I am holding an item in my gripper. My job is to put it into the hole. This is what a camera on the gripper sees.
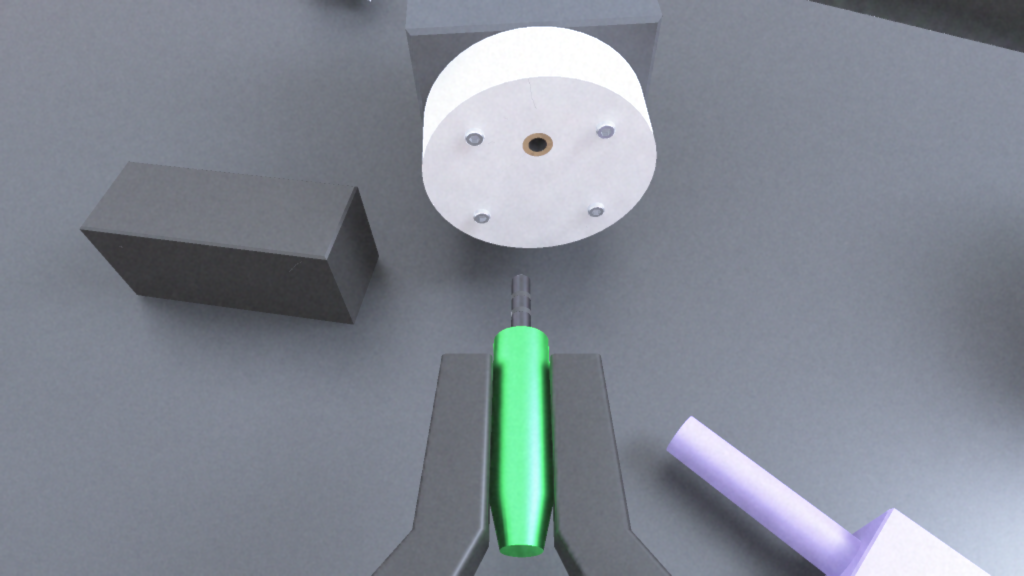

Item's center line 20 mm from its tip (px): [521, 372]

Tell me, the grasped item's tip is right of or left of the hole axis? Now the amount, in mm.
5.8 mm left

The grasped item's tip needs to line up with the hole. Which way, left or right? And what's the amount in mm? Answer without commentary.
5.8 mm right

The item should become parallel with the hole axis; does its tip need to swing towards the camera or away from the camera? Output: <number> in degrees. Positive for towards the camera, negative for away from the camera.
3

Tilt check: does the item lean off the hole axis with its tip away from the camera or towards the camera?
Away
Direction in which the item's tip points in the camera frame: [0.01, -0.79, 0.62]

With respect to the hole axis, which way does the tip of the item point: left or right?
Right
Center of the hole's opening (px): [537, 144]
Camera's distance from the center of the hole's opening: 14.3 cm
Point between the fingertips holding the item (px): [521, 368]
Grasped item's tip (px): [521, 278]
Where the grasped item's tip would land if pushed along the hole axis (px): [511, 149]

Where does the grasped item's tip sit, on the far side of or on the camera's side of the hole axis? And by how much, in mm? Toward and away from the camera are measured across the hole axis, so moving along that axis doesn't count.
0.6 mm to the far side

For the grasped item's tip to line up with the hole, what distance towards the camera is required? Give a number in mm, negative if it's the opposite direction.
0.6
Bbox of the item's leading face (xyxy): [514, 274, 527, 282]
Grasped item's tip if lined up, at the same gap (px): [552, 273]
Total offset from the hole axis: 5.8 mm
